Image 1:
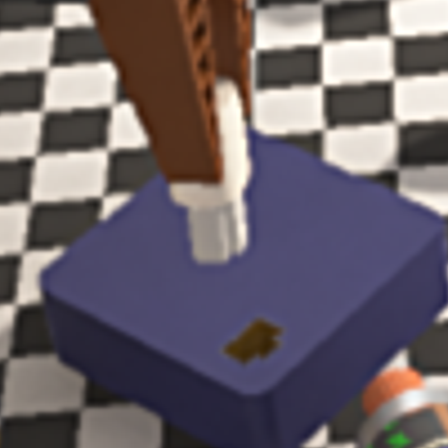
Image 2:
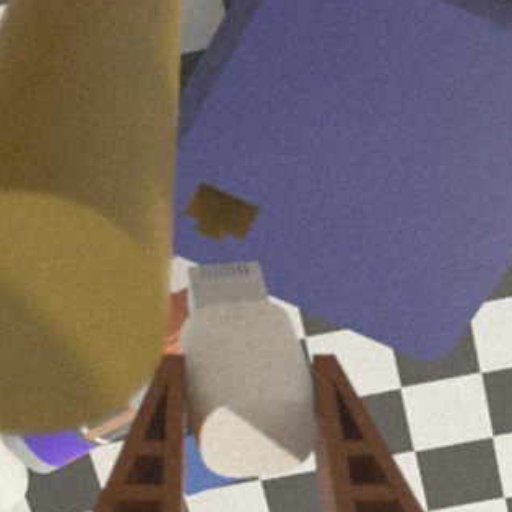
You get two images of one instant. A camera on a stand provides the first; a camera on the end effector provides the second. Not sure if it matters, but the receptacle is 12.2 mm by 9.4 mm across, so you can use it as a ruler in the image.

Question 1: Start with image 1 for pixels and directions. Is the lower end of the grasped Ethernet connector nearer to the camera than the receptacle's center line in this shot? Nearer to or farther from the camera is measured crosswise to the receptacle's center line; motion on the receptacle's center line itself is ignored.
No
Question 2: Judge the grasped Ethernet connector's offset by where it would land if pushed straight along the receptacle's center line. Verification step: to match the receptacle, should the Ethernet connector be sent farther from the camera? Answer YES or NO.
NO
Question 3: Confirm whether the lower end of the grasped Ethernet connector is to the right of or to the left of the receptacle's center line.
Left
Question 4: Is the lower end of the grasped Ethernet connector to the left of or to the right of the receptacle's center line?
Left
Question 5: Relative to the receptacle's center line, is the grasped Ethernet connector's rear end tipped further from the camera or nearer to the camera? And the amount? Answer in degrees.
6.3 degrees further
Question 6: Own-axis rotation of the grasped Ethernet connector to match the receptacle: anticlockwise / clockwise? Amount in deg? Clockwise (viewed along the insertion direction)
26.9 degrees clockwise
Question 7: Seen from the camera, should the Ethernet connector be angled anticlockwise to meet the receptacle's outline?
No
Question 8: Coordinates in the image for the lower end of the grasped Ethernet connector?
(218, 246)
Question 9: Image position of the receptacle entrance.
(252, 341)
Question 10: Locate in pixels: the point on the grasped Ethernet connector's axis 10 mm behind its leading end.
(212, 205)
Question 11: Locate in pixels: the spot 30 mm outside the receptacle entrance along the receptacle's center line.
(232, 235)
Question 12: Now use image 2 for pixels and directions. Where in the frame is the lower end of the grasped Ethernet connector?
(222, 280)
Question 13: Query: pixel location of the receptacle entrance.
(222, 210)
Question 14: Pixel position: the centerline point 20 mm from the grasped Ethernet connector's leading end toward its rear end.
(241, 360)
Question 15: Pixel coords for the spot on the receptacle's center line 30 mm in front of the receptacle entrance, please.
(225, 309)
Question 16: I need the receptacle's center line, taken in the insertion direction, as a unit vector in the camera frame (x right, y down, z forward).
[0.00, -0.33, 0.94]
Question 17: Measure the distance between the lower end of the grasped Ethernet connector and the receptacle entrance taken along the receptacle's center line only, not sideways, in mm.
27.0
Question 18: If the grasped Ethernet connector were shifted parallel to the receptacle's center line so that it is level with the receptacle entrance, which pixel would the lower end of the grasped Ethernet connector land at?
(220, 194)
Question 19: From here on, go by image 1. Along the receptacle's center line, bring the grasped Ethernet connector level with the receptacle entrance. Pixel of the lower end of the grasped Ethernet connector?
(236, 341)
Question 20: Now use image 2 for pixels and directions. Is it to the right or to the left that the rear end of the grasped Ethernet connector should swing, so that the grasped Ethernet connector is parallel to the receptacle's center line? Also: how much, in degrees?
7.0 degrees left
